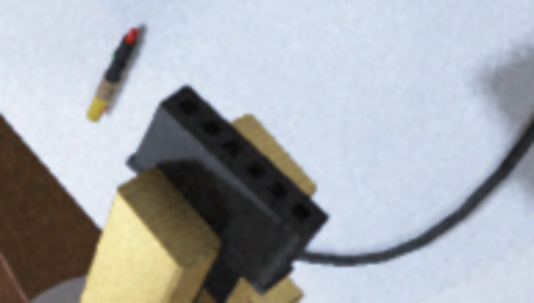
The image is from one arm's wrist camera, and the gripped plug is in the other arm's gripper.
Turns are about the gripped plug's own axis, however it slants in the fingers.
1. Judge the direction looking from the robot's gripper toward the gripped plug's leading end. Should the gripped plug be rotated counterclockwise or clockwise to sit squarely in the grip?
counterclockwise

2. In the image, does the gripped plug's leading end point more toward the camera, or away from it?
toward

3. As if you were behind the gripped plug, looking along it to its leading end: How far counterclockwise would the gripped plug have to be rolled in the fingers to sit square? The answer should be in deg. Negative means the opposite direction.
8
